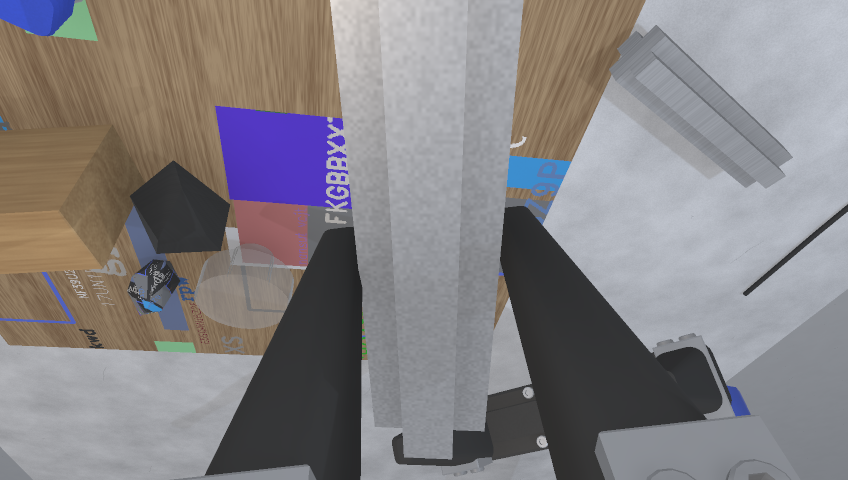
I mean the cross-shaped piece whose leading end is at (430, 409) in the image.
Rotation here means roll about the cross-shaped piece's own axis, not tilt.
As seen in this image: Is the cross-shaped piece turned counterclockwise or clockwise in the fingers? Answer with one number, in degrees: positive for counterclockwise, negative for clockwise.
-6

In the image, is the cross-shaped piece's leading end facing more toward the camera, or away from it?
away

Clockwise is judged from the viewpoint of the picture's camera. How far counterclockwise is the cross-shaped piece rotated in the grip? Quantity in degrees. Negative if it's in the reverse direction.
-6

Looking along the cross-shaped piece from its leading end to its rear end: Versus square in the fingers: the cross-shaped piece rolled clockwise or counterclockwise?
counterclockwise
